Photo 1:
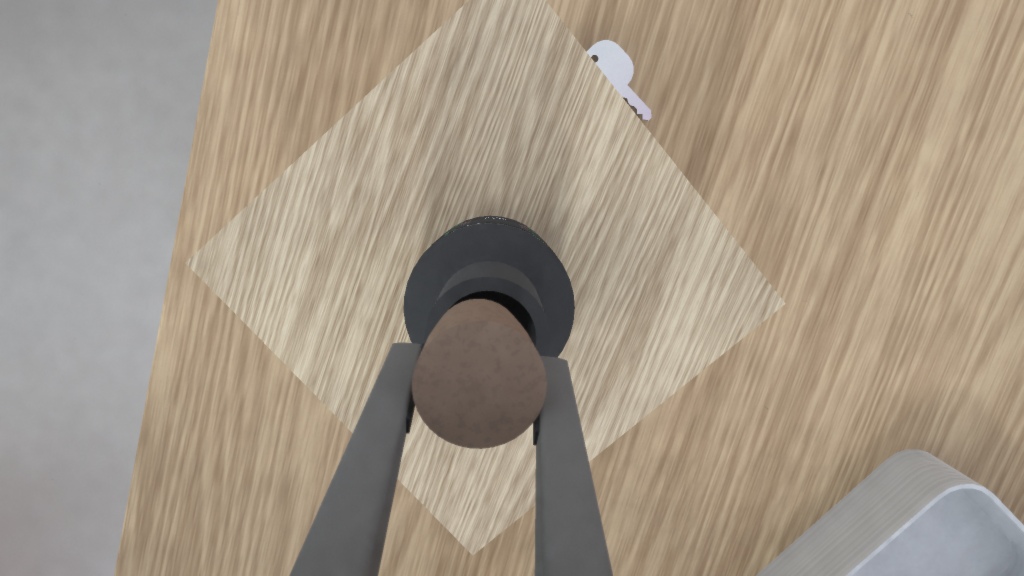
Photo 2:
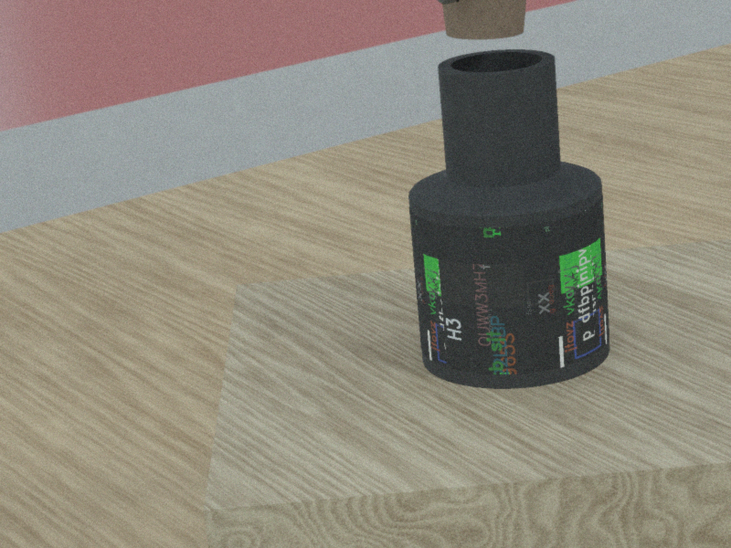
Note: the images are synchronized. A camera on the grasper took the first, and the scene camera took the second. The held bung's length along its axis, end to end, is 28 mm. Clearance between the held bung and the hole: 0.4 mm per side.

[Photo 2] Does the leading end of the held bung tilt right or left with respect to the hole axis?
left
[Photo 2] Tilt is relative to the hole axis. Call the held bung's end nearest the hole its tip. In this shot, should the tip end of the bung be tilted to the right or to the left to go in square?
It should be tilted to the right.
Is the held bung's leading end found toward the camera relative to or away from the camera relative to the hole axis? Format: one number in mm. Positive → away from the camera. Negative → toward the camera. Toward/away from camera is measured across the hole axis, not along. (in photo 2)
-0.7
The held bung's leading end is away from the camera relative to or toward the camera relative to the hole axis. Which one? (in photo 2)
toward
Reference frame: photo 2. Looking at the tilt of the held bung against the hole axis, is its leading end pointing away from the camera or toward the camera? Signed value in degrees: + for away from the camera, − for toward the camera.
-1
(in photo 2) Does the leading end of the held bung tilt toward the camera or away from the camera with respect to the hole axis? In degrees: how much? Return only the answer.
toward, 1 deg
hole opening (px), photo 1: (487, 338)
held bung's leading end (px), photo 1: (478, 341)
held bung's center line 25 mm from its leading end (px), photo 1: (479, 380)
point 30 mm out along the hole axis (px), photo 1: (484, 380)
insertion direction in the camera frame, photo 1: [-0.02, -0.17, 0.98]
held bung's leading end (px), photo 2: (484, 32)
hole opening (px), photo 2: (496, 61)
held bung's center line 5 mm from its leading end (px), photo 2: (484, 13)
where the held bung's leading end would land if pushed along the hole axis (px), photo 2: (487, 63)
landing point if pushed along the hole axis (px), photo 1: (479, 332)
